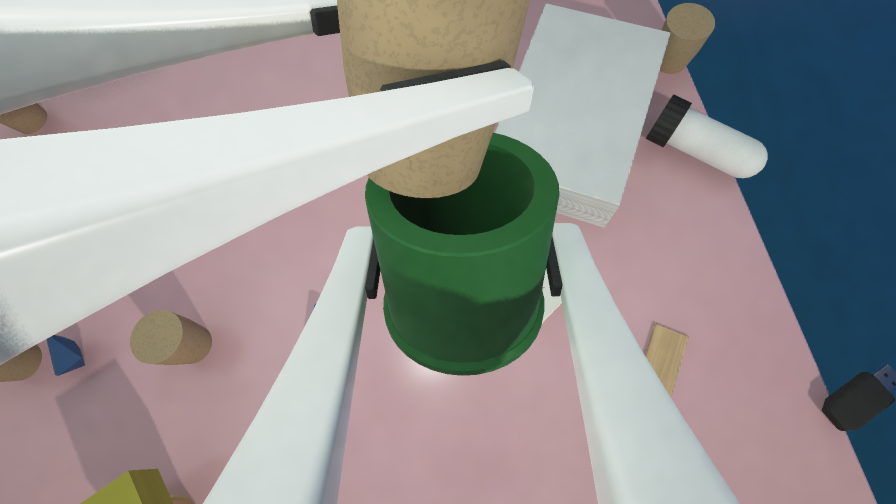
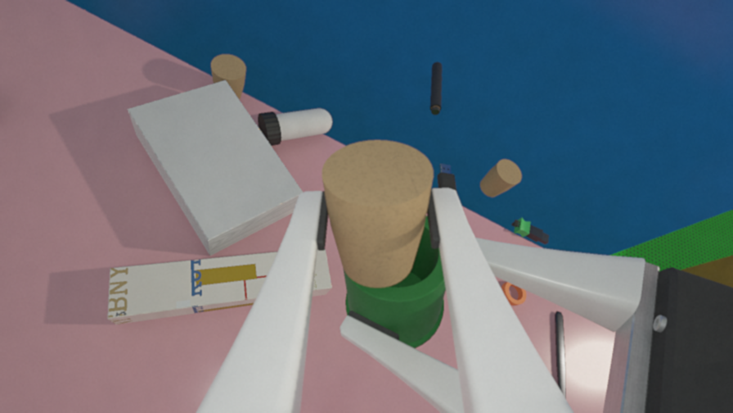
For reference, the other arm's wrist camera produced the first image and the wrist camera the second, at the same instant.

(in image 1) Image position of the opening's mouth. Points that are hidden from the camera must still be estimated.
[461, 183]
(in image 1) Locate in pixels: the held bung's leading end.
[421, 160]
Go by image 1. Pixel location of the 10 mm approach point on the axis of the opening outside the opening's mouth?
[460, 139]
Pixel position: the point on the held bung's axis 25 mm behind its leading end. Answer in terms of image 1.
[430, 28]
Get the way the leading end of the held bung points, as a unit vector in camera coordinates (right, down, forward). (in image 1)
[-0.10, 0.71, 0.70]
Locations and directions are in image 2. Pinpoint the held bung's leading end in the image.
[377, 258]
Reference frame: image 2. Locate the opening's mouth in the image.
[396, 249]
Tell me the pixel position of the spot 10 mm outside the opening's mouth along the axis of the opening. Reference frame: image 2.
[397, 232]
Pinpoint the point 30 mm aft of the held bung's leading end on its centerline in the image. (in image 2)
[377, 186]
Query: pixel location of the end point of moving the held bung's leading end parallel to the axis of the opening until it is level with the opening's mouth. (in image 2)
[377, 263]
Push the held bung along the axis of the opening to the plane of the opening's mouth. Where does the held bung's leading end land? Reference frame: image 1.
[422, 173]
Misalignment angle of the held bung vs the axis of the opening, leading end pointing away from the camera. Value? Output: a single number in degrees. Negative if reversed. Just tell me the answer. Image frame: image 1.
-3
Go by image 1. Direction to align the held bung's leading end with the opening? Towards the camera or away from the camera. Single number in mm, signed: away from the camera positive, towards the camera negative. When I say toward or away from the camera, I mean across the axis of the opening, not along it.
-3.7
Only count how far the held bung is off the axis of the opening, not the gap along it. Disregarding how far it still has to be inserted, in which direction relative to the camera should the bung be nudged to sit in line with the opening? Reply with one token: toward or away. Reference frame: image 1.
toward
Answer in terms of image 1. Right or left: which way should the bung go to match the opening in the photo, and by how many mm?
Right, 7.6 mm
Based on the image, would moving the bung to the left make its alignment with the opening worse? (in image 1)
Yes
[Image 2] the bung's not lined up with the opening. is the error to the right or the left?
to the left
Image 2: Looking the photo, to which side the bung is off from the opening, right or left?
Left
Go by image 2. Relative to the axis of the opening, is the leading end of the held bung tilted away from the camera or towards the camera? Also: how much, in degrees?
Towards, 8°
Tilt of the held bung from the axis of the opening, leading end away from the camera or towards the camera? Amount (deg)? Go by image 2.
Towards, 8°
